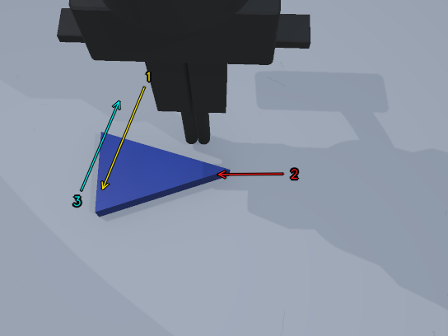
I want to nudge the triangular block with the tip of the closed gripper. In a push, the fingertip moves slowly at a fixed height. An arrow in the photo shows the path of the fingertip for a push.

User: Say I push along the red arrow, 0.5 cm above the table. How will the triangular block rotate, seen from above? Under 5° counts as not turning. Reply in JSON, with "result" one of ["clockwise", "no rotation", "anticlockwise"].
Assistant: {"result": "no rotation"}
